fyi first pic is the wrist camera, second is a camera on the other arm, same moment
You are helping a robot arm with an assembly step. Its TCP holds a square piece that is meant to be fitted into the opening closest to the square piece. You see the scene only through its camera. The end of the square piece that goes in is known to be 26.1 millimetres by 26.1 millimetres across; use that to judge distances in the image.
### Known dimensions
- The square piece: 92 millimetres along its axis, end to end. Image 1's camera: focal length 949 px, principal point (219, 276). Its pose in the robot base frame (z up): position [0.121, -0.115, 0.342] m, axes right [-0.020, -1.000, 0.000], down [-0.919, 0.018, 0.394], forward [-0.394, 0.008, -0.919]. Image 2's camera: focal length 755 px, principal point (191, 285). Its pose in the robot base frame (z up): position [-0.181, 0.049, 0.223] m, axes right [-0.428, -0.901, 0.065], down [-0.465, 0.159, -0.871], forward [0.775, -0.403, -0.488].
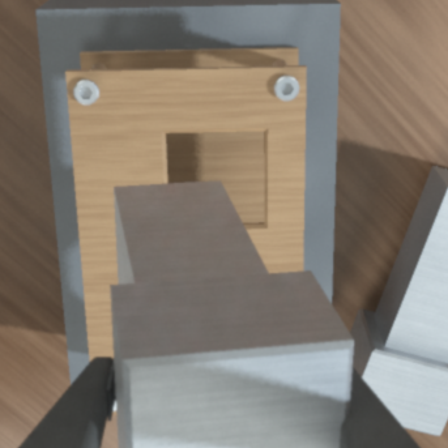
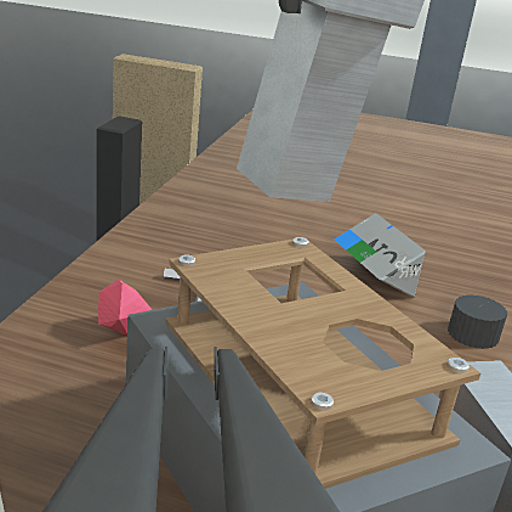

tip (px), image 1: (168, 233)
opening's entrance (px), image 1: (215, 180)
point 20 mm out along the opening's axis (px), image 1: (215, 202)
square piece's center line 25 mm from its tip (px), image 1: (182, 275)
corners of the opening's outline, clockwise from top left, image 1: (165, 133), (264, 131), (264, 225), (169, 227)
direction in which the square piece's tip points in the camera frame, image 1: [-0.17, -0.42, 0.89]
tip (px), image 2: (282, 184)
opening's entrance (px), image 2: (293, 278)
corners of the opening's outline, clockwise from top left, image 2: (246, 268), (304, 258), (342, 289), (282, 301)
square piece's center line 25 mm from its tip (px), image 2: (302, 120)
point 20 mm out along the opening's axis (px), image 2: (300, 234)
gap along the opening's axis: 42.0 mm
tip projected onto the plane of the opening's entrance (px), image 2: (269, 283)
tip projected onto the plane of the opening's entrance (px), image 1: (175, 182)
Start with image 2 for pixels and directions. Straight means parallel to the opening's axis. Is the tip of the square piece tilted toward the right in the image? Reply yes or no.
no
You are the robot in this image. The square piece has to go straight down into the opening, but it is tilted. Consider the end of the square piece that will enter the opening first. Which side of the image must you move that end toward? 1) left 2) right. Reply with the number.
2
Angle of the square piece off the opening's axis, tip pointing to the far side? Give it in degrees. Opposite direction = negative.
-4
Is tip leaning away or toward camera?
toward
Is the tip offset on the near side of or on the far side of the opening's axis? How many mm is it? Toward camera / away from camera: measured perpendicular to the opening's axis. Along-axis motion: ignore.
6.9 mm to the near side
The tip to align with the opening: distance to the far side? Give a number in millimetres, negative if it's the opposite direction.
6.9
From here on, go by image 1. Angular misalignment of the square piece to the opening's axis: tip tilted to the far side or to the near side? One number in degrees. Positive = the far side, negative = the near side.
-1
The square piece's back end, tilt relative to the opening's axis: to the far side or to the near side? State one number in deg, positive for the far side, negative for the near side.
1
